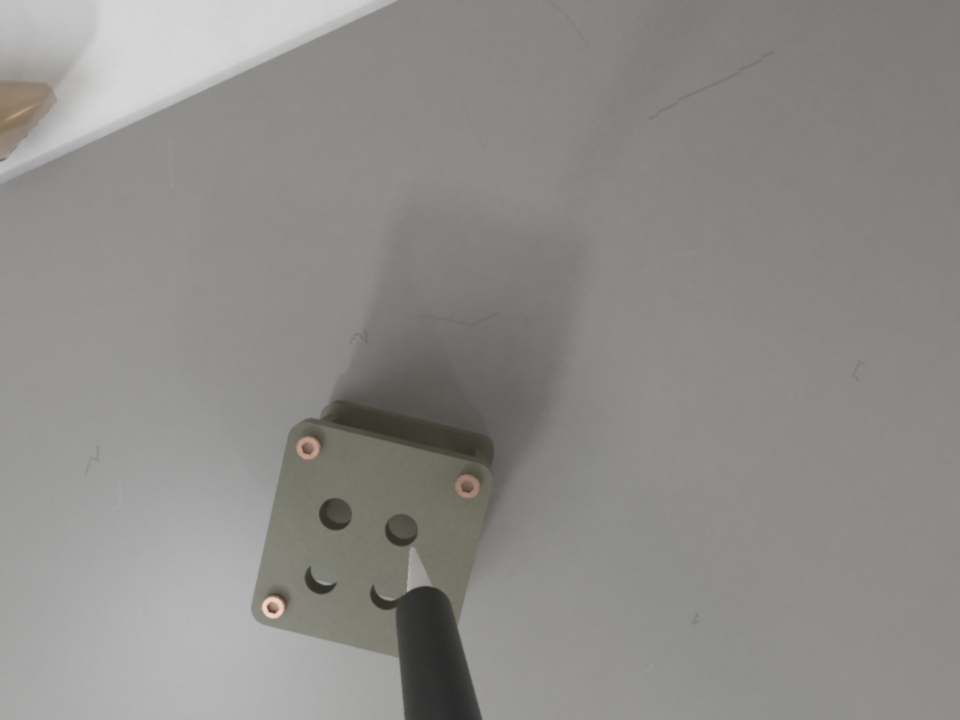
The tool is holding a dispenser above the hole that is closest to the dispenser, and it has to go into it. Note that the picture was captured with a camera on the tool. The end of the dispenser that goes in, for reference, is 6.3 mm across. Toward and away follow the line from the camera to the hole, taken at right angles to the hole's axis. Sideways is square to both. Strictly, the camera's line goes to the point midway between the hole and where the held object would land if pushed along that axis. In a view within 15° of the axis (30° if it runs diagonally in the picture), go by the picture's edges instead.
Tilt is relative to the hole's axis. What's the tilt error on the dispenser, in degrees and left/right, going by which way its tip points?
10° left

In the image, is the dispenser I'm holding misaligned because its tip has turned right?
No

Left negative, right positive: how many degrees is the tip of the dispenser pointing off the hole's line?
-10°

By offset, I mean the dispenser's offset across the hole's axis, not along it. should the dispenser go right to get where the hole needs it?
no
